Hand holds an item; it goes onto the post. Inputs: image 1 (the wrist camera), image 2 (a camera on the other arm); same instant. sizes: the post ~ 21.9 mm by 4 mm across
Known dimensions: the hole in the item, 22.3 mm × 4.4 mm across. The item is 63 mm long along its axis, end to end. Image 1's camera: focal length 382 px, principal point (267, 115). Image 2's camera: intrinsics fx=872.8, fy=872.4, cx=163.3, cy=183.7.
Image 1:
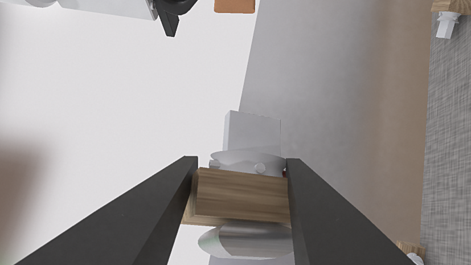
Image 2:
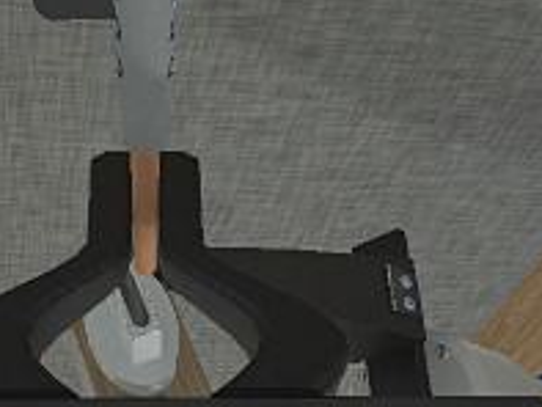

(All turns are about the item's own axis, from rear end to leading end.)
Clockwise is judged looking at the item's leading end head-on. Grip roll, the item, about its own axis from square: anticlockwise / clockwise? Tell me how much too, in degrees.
Anticlockwise, 21.0 degrees
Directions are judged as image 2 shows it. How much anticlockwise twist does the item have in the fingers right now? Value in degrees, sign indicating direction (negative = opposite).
21.0
